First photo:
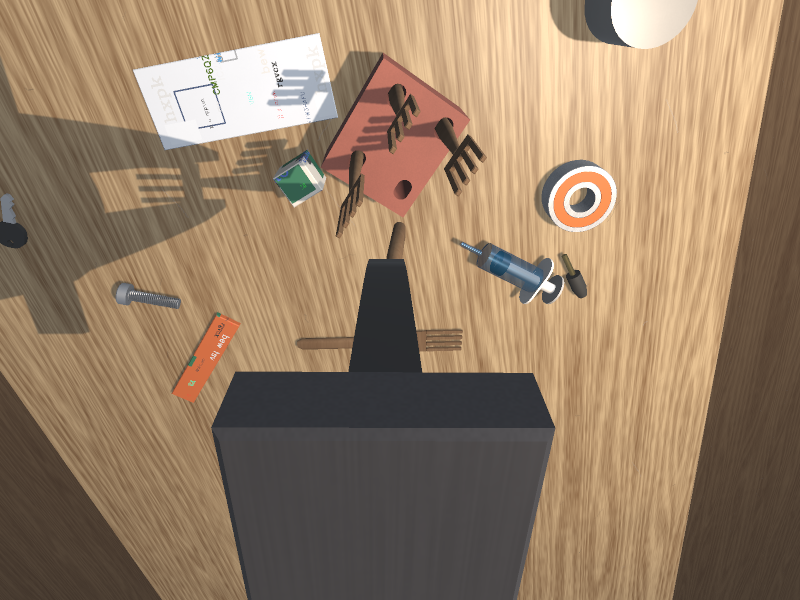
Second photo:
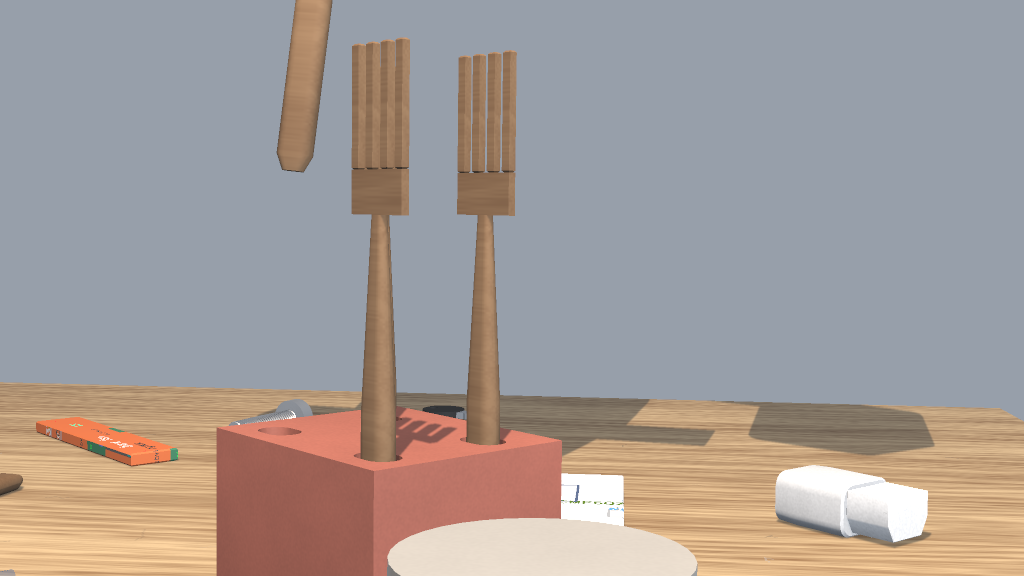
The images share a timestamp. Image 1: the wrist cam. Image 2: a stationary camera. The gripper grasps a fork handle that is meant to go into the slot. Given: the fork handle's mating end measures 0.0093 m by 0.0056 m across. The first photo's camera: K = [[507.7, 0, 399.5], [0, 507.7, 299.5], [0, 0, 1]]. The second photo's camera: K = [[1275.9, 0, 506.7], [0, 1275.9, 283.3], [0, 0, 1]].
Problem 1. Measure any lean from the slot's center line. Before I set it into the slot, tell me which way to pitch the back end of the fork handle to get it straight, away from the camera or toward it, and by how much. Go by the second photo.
Toward the camera by 3°
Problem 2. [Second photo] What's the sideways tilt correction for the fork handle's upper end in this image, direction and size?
Left, 7°
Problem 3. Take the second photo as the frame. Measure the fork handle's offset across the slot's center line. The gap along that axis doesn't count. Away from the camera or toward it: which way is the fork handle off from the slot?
away
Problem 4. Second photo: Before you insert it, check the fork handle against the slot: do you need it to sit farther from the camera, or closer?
Closer
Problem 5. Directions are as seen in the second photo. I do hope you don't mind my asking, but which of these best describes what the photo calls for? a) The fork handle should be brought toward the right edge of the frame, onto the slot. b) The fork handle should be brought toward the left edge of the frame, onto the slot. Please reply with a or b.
b
